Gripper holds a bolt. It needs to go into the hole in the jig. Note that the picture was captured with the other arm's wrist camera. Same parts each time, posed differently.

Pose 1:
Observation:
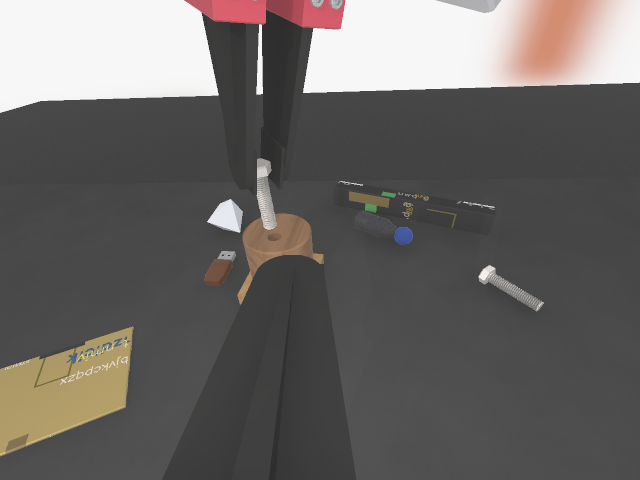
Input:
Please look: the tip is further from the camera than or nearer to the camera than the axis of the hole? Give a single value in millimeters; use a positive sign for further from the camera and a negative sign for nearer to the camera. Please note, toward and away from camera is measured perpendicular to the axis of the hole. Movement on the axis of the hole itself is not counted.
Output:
-8.9

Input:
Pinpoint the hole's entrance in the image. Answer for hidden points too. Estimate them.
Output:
(274, 236)

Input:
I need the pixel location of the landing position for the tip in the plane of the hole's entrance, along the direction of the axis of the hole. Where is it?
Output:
(273, 245)

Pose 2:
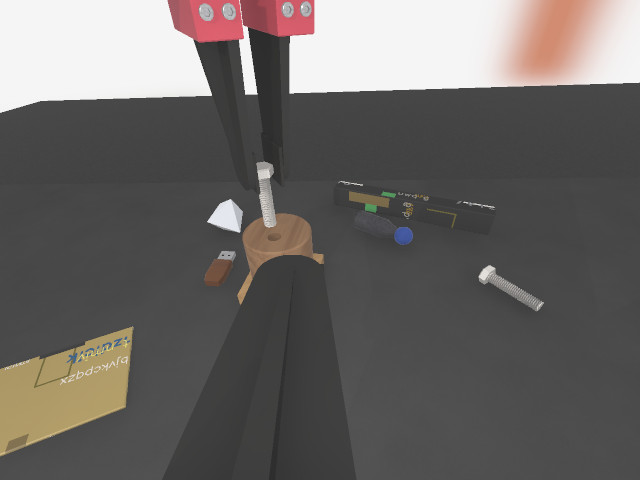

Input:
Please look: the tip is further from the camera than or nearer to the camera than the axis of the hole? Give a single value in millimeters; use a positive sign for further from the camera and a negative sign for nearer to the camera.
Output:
3.7

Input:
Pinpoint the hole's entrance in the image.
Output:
(274, 236)

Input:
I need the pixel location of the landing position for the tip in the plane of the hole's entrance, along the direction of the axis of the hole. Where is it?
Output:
(272, 234)

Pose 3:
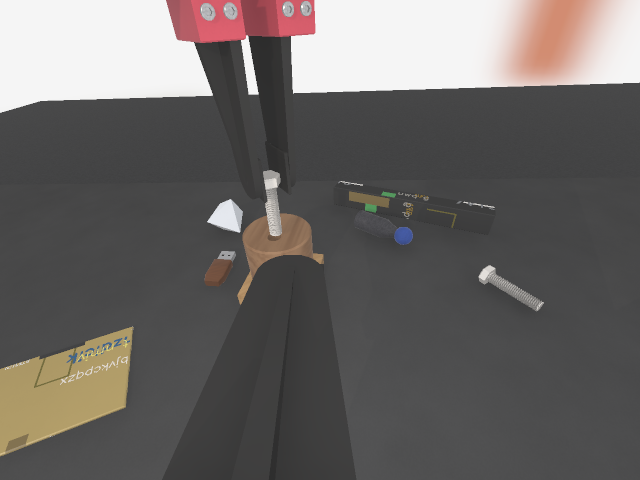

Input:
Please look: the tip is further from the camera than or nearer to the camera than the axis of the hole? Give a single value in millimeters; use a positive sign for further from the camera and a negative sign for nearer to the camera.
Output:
-3.9

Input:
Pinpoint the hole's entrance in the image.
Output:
(274, 236)

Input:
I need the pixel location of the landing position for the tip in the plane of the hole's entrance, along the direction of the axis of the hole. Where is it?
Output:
(277, 239)

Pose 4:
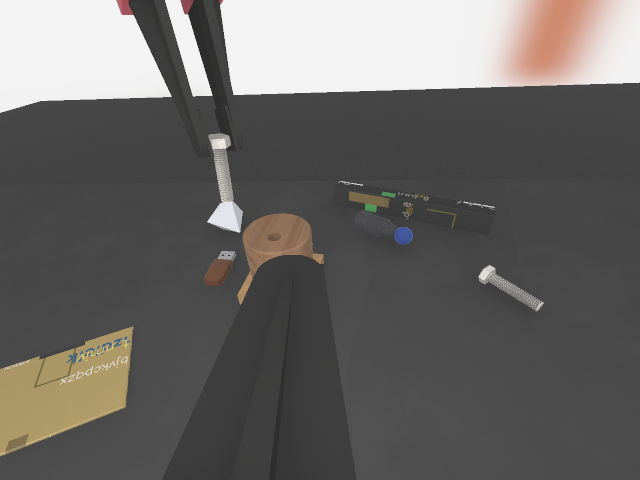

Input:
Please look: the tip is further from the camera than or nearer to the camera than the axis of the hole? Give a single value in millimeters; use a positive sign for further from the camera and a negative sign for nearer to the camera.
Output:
18.9

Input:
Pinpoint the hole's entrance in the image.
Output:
(274, 236)

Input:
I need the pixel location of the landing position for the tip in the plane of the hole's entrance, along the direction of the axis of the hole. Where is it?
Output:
(234, 228)

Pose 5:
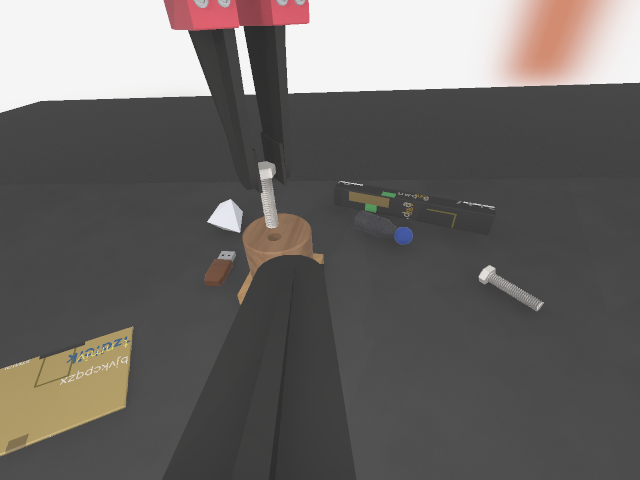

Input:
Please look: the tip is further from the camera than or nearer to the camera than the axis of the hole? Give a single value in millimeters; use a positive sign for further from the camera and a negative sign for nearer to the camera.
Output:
0.0

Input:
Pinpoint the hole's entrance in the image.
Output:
(274, 236)

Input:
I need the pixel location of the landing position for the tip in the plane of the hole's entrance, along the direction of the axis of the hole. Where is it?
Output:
(274, 236)

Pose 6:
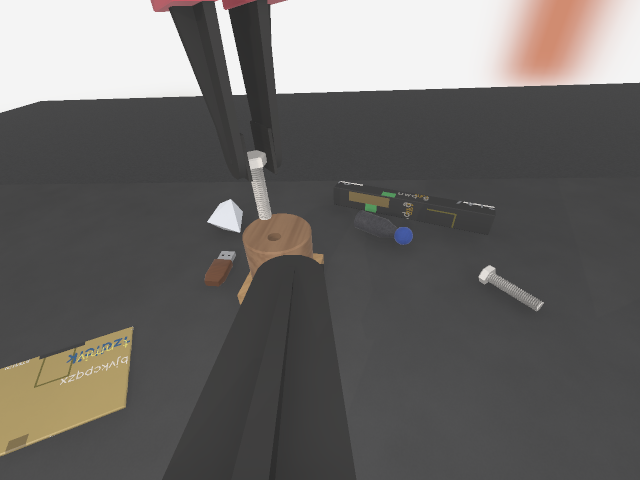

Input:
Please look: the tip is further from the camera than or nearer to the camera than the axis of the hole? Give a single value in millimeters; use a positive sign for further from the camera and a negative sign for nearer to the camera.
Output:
-0.9

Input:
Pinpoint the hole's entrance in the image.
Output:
(274, 236)

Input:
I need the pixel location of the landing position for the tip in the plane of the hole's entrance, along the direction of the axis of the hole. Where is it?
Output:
(269, 238)

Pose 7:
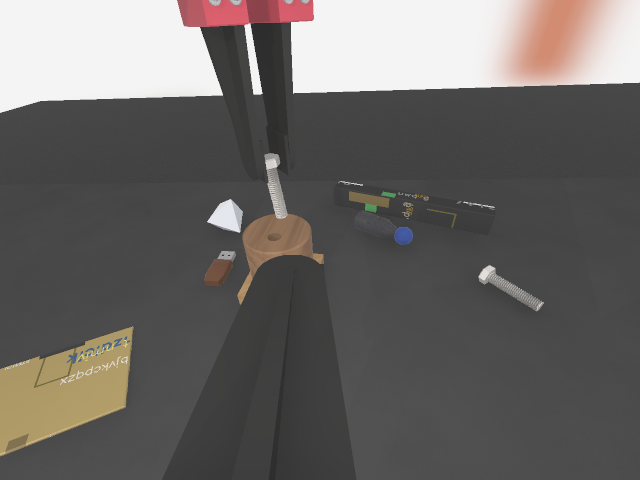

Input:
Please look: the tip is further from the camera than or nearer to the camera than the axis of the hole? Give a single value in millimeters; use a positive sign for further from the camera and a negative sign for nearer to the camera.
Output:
7.9

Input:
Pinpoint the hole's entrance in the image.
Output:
(274, 236)

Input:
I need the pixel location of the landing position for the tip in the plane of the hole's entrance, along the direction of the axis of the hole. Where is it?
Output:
(283, 228)

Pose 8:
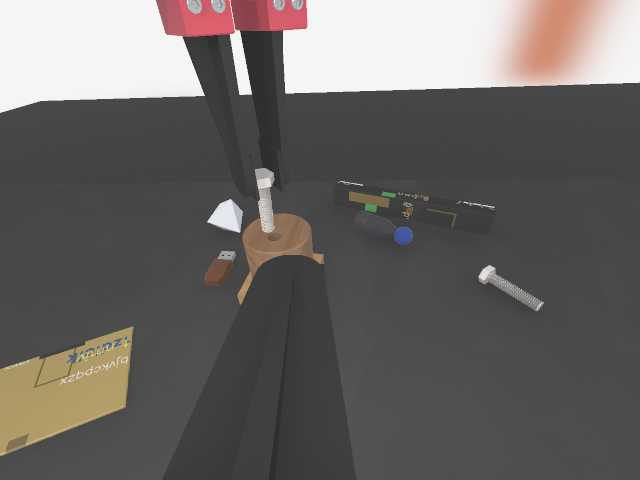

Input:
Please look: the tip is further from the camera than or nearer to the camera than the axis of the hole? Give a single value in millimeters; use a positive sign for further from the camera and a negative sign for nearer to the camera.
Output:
-1.3

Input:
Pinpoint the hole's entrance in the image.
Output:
(274, 236)

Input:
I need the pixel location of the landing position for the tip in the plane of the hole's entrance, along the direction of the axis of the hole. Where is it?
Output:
(270, 238)
